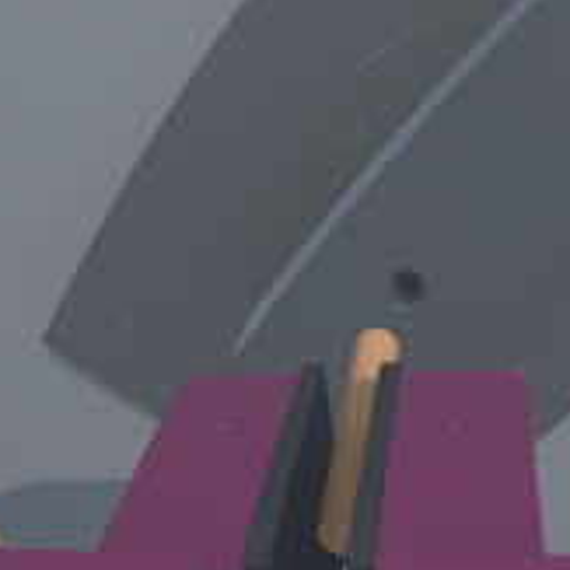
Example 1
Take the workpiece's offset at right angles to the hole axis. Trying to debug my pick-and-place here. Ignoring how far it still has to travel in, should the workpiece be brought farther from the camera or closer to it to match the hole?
Farther
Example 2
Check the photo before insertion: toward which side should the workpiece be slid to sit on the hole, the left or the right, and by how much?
The right, 2 mm
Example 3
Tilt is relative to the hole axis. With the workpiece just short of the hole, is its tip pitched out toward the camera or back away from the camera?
Out toward the camera
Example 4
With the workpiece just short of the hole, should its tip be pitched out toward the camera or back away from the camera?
Back away from the camera
